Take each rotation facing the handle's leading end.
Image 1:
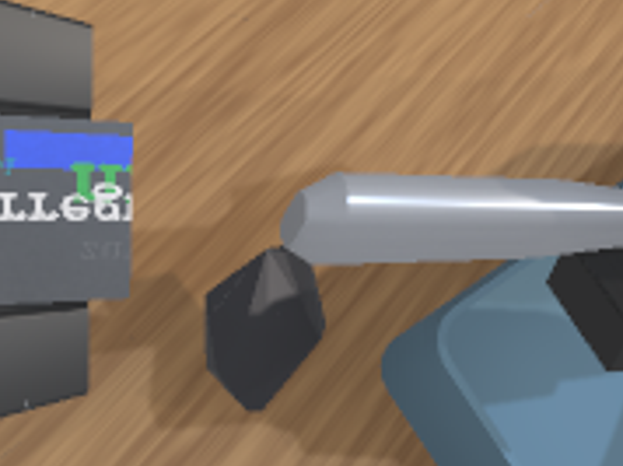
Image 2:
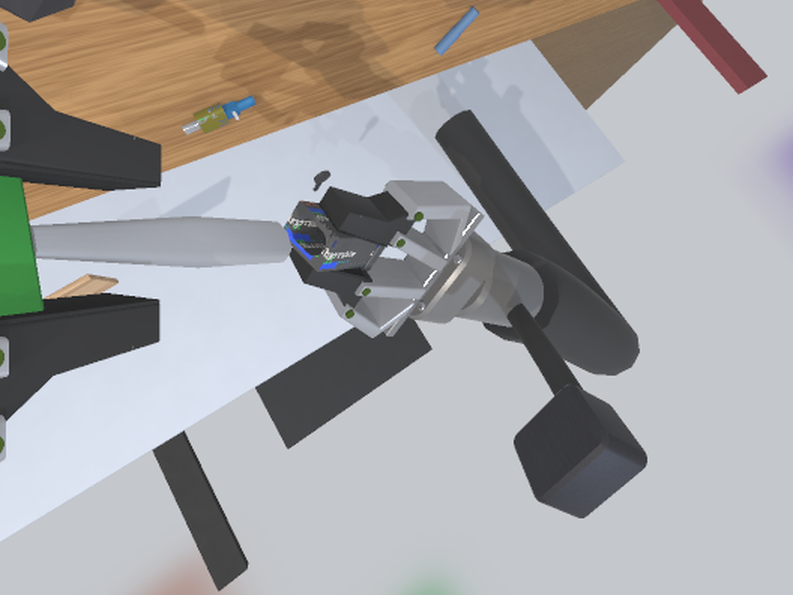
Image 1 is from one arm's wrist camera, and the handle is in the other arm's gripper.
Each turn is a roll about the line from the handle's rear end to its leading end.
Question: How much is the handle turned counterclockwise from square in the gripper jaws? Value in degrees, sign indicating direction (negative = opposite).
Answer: -20
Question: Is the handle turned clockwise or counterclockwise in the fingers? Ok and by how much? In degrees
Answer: 20° clockwise
